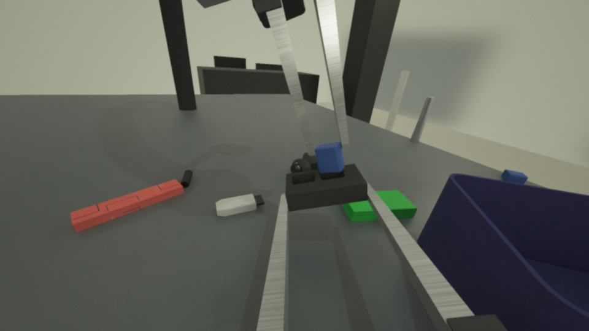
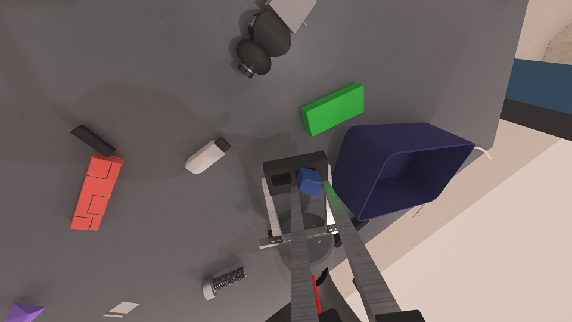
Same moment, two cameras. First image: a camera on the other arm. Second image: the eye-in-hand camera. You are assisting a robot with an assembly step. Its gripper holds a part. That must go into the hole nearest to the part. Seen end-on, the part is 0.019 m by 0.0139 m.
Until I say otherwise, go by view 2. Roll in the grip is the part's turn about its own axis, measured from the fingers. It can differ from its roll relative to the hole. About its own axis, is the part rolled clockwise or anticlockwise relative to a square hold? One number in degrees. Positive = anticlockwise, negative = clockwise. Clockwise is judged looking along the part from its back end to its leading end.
-26.2

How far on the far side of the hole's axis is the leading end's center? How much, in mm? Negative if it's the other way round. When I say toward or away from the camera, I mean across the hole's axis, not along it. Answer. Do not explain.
-1.5

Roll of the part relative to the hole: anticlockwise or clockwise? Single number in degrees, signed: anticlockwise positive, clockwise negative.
-26.2

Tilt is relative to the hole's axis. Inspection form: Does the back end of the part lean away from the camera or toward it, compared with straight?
The back end leans 10.7° toward the camera.

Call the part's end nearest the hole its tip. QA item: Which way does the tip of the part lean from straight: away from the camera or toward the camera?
The tip leans 10.7° away from the camera.

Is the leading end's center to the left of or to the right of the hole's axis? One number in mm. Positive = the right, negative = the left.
+1.4

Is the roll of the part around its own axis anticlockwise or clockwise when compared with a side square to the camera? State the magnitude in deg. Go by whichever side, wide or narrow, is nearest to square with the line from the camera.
32.7 degrees clockwise
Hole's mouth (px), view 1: (331, 174)
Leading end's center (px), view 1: (332, 170)
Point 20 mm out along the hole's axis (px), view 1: (329, 152)
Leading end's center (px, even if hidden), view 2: (307, 174)
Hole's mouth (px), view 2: (305, 174)
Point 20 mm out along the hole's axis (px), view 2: (310, 189)
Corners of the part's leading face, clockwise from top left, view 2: (300, 167), (317, 171), (313, 182), (296, 177)
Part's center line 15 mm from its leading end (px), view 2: (309, 183)
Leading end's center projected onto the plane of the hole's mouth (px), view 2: (306, 173)
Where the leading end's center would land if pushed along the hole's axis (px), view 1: (332, 173)
